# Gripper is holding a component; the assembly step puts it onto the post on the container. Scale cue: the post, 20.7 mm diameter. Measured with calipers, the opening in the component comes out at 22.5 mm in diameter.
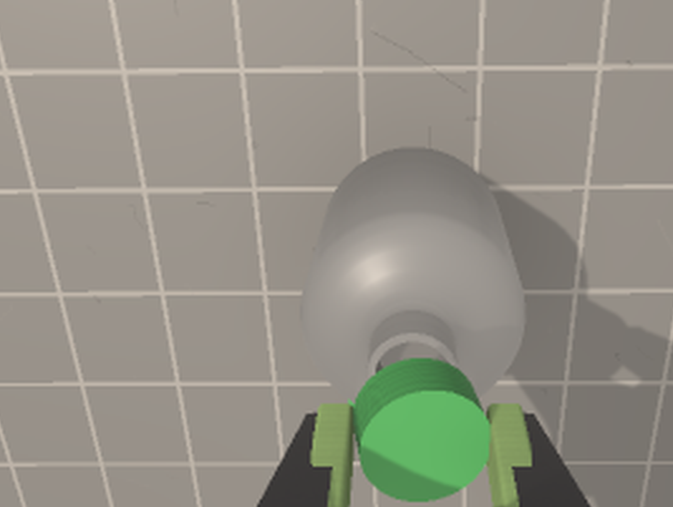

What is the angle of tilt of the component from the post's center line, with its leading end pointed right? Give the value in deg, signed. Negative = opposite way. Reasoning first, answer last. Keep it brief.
Leading end at (415, 413)
10 mm back along its center line: (423, 440)
If it were straight, that would be at (415, 439)
The difference has a component of 8.5 px right
At about 5.2 px/mm, that's 8.5 / 5.2 = 1.6 mm
Its rear end leans asin(1.6 / 10) = 9° that way, so its leading end points left
So: -9

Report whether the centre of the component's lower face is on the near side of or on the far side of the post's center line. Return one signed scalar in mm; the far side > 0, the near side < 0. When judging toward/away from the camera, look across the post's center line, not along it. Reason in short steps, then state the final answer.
Leading end at (415, 413), post at (412, 375)
Gap along the axis ≈ 20.5 mm
Pushed straight on, it lands at (415, 365)
Its miss has a component of 9.9 px to the near side
Scale that way ≈ 3.94 px/mm
Offset = 9.9 / 3.94 = 2.5 mm
So: -2.5

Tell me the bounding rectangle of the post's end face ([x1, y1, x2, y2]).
[368, 335, 456, 413]

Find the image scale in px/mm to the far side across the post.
3.9

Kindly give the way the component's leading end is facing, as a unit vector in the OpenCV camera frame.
[-0.15, -0.54, 0.83]
